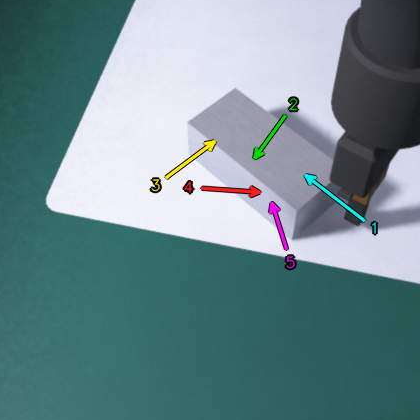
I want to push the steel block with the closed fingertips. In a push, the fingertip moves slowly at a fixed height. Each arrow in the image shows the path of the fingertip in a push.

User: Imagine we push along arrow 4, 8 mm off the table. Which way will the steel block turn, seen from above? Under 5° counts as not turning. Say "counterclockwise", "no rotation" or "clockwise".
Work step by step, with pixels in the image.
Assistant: The push goes from [202, 188] to [258, 192].
In the image, it goes mostly right.
The center of mass is at [262, 161]. Projected to the push's height, it's at [261, 172].
The push's line passes below the center of mass.
Pushing right, below the center of mass, turns it counterclockwise.
Answer: counterclockwise
